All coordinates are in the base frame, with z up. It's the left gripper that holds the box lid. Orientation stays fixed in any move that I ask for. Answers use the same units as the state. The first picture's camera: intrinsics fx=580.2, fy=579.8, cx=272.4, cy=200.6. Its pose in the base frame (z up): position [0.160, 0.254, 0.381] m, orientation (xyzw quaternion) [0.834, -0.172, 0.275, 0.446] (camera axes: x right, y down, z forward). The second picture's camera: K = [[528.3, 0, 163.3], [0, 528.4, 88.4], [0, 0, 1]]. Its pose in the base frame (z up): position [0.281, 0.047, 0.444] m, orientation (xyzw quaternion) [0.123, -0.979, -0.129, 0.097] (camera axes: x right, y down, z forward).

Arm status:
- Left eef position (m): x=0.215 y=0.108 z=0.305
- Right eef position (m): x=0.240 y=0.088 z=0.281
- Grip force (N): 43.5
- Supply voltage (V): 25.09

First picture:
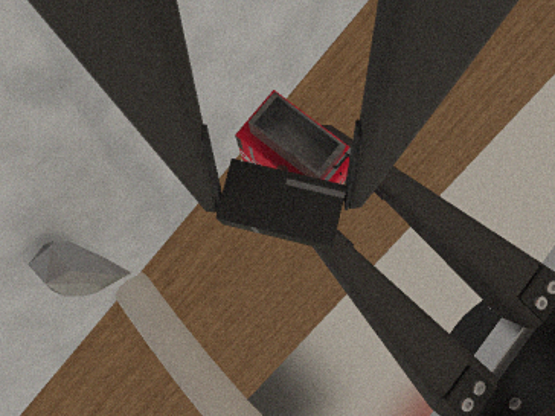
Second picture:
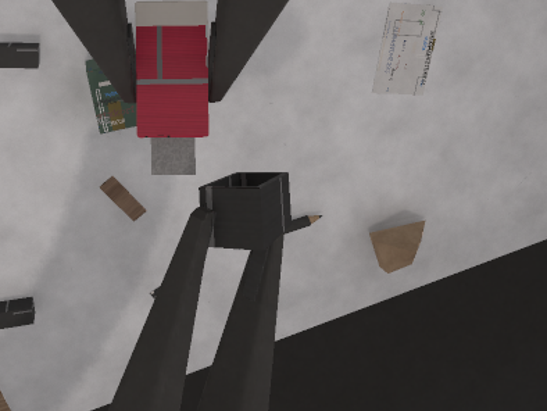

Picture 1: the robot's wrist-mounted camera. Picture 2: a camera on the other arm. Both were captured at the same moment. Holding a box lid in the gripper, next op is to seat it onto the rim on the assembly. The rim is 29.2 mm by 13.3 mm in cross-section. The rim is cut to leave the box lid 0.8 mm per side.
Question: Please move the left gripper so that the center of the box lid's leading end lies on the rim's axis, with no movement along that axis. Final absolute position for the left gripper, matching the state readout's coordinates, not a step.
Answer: x=0.233 y=0.117 z=0.290
